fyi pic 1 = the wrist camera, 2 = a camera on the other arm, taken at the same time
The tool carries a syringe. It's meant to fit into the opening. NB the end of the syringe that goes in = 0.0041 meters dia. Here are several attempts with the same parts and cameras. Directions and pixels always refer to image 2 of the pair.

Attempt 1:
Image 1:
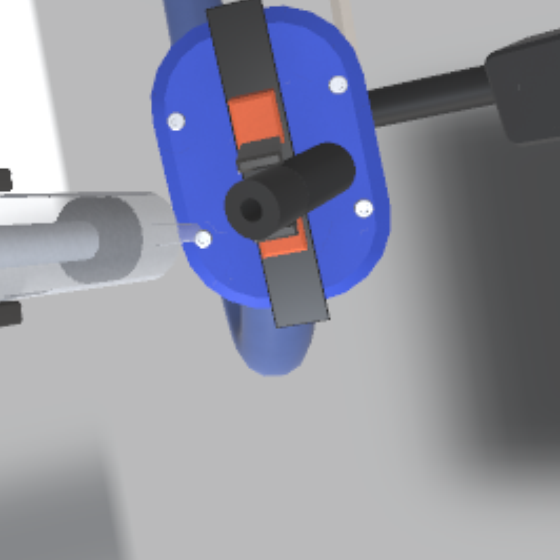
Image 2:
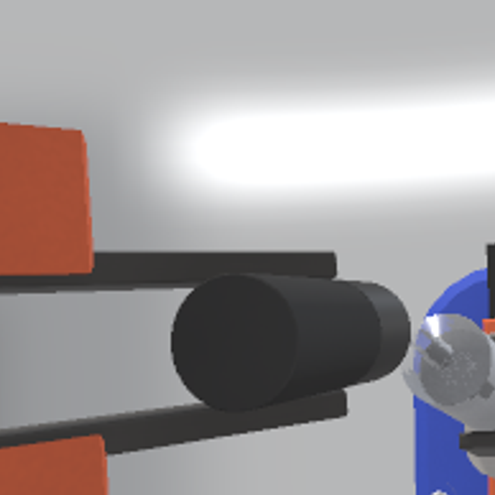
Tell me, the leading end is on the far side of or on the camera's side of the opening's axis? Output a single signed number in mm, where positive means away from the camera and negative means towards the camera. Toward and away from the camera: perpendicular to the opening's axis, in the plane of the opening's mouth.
-1.4
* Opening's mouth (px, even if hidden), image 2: [362, 331]
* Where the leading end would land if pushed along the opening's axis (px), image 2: [375, 346]

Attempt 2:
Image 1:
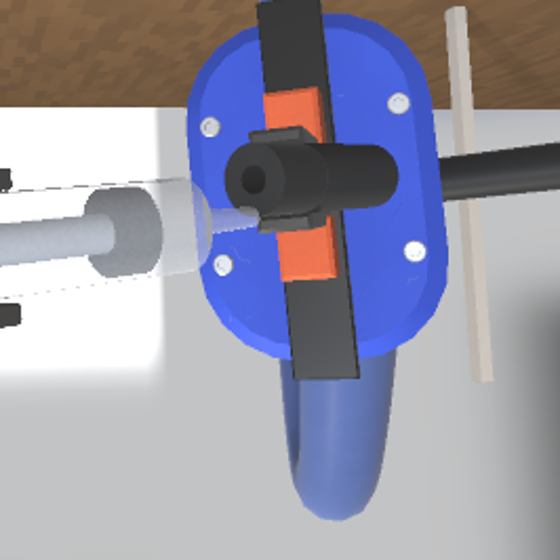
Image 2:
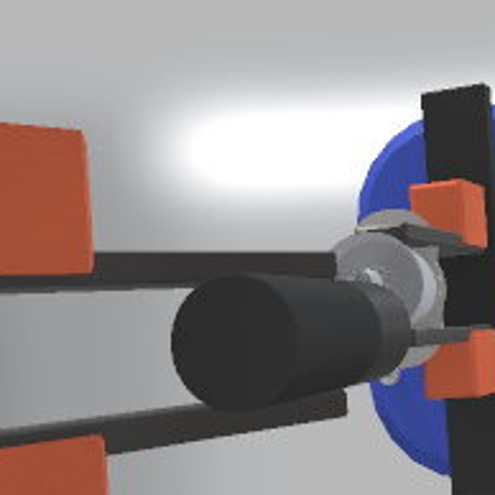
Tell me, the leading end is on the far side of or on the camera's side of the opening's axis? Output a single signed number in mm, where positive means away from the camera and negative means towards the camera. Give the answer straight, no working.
0.8
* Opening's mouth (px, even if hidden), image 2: [362, 331]
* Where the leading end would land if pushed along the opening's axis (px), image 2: [356, 282]

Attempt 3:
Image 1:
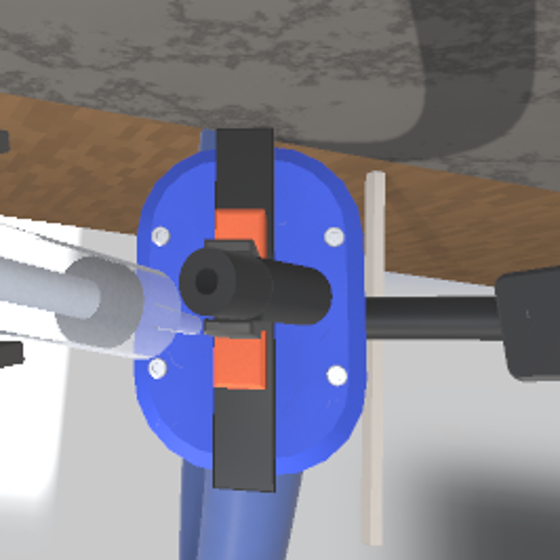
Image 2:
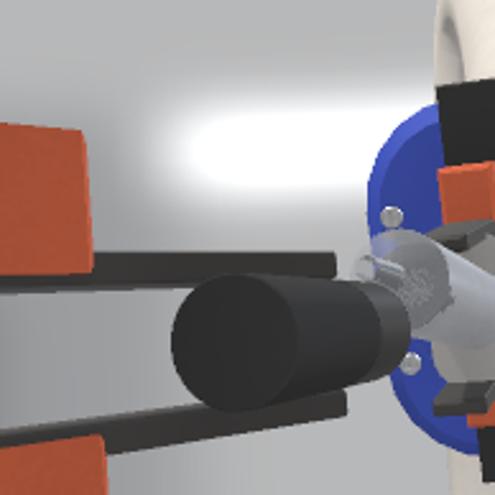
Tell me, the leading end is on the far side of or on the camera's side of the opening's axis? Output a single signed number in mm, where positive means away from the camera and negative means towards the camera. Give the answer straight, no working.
0.8
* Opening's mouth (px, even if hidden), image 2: [362, 331]
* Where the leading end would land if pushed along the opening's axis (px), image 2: [357, 266]

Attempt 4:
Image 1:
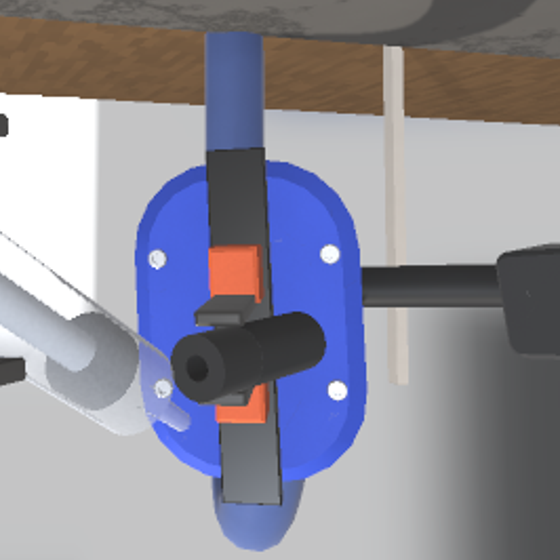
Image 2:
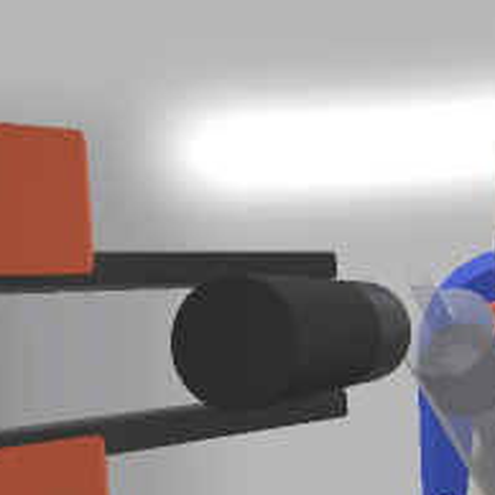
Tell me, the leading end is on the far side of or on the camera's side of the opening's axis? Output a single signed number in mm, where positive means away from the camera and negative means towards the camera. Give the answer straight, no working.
-4.3
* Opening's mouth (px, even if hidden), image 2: [362, 331]
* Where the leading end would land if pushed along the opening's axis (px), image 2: [395, 273]

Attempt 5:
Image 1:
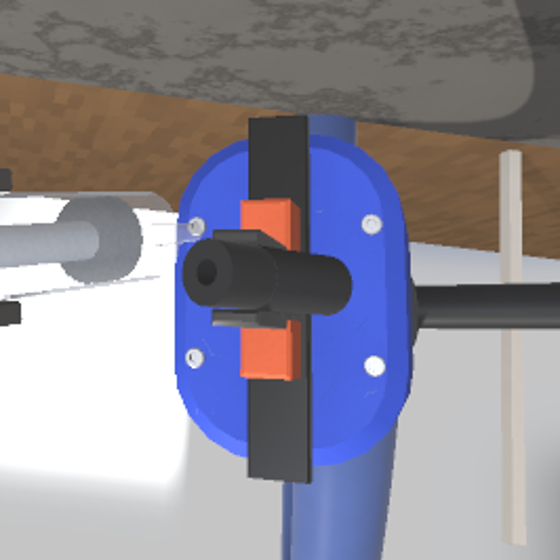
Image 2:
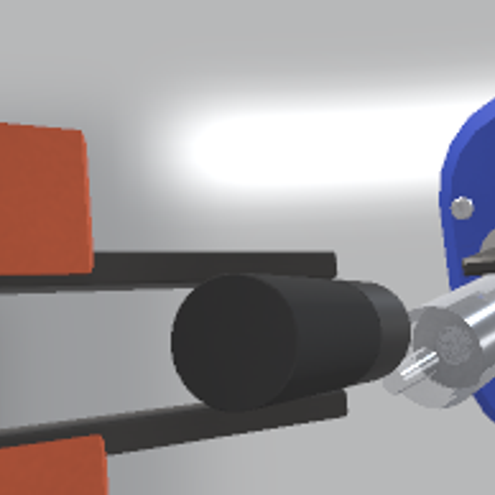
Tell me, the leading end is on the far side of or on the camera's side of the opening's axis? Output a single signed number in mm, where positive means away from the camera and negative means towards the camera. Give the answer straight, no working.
-1.3
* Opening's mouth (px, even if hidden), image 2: [362, 331]
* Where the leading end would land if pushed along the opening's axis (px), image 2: [381, 385]
